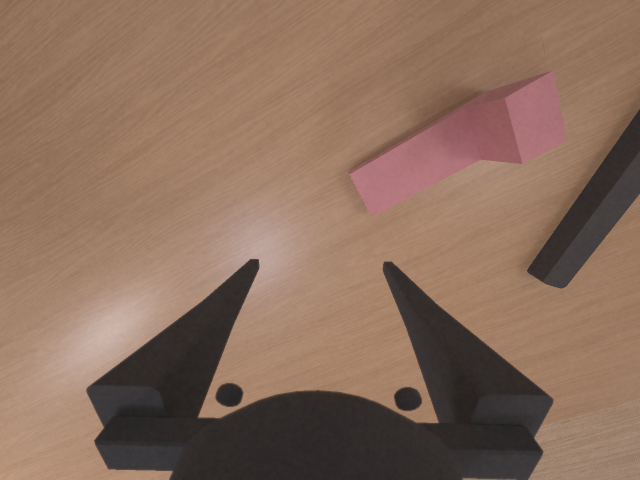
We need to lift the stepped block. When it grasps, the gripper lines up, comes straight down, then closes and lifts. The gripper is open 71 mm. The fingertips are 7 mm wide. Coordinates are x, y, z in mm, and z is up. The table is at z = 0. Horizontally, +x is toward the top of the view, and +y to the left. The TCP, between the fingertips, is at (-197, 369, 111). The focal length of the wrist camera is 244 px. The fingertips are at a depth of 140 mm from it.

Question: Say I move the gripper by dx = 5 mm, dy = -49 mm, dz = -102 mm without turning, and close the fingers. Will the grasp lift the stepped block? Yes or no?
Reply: No
